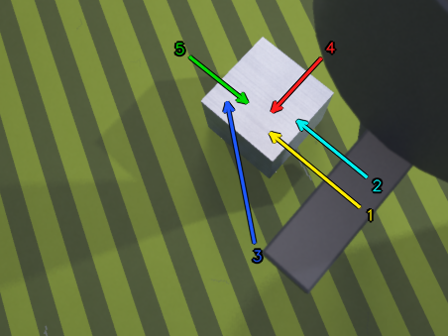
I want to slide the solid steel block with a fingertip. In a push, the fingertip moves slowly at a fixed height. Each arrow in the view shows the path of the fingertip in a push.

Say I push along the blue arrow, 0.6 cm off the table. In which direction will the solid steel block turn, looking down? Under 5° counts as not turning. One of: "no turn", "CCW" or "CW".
CW
